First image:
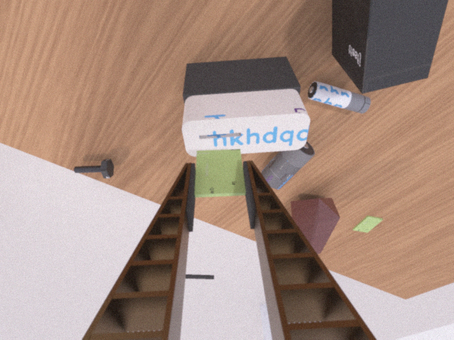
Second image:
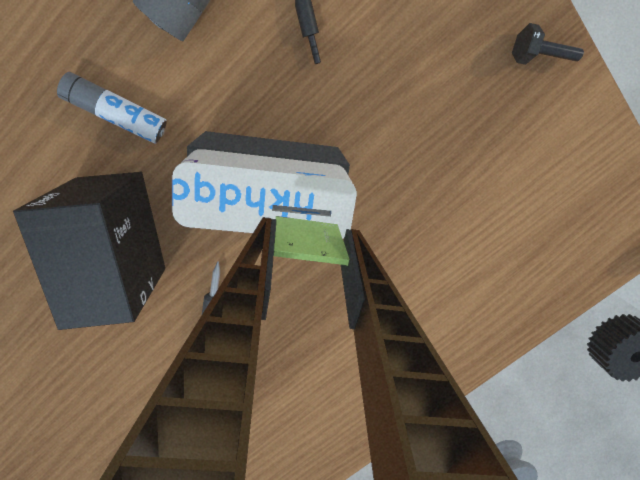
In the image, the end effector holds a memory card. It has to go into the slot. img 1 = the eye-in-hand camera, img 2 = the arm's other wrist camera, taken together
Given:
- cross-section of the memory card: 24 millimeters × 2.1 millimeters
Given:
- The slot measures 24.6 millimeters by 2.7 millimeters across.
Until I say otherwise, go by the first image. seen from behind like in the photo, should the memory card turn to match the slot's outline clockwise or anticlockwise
anticlockwise
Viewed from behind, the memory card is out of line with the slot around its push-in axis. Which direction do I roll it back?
Counterclockwise
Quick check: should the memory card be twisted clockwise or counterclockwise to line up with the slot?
counterclockwise
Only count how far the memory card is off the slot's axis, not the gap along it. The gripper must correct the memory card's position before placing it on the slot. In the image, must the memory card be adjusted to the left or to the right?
To the right
